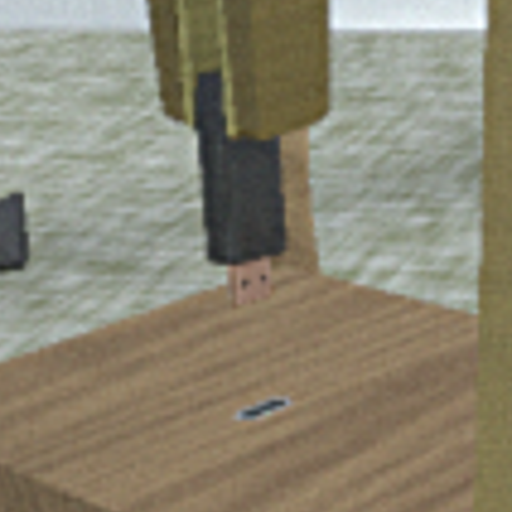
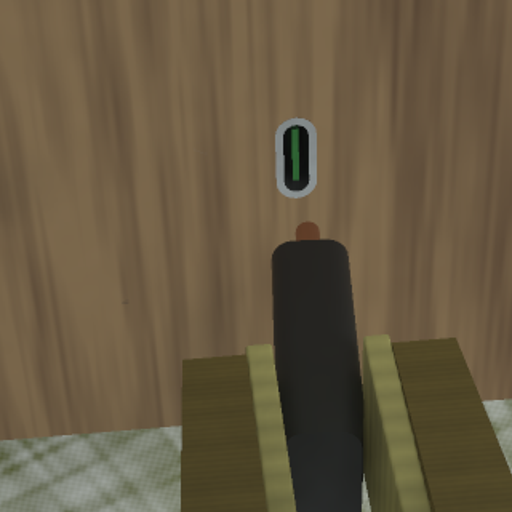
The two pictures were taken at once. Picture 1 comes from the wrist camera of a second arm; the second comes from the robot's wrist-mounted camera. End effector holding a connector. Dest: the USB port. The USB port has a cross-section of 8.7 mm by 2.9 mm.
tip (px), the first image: (250, 300)
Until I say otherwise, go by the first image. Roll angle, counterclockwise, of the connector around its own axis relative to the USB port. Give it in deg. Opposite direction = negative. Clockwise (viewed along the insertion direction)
0
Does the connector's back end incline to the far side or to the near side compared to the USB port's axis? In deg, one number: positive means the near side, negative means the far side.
-5
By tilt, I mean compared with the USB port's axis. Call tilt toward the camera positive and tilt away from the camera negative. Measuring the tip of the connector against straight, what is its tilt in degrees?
+5°
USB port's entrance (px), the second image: (296, 158)
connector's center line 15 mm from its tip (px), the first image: (243, 207)
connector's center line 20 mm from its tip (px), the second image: (315, 365)
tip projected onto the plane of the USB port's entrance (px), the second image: (290, 163)
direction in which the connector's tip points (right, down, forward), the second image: [0.02, -0.63, 0.78]
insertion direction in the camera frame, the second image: [-0.05, -0.67, 0.74]
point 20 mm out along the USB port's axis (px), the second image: (315, 258)
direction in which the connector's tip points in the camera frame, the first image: [0.07, 1.00, 0.06]
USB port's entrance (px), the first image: (263, 409)
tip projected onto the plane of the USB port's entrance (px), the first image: (258, 409)
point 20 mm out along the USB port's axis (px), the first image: (255, 290)
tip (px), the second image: (307, 254)
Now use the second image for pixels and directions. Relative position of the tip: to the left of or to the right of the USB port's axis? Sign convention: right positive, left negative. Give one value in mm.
-1
